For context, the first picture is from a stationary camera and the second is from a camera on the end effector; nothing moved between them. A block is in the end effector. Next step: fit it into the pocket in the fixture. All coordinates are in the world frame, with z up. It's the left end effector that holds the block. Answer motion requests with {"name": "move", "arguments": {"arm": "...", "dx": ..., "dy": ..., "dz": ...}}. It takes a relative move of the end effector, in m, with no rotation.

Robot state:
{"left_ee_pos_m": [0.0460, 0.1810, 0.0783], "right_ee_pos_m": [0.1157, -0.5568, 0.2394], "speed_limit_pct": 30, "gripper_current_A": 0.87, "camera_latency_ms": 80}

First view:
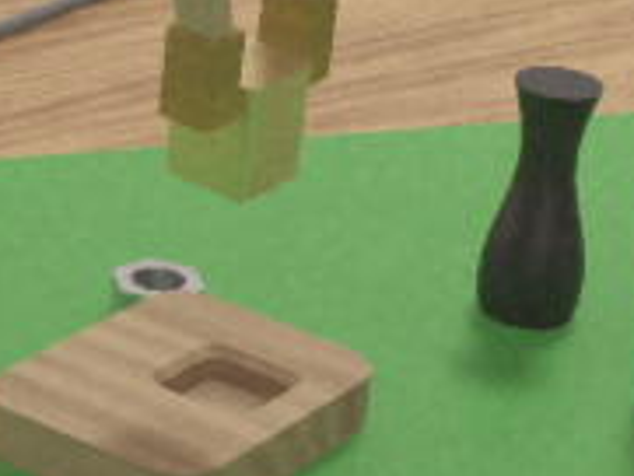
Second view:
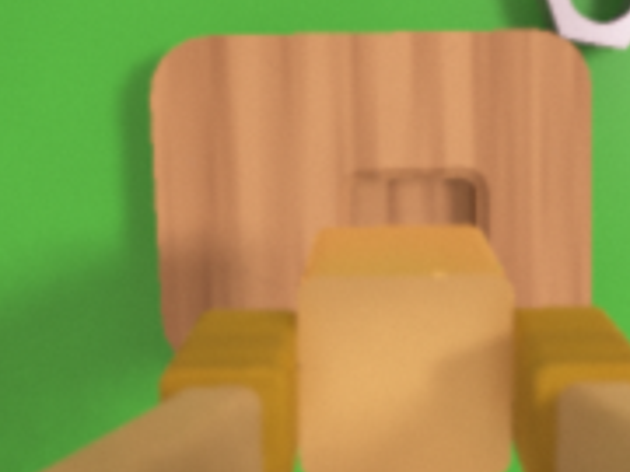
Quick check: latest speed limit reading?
30%

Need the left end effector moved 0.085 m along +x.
{"name": "move", "arguments": {"arm": "left", "dx": 0.0850, "dy": 0.0000, "dz": 0.0000}}
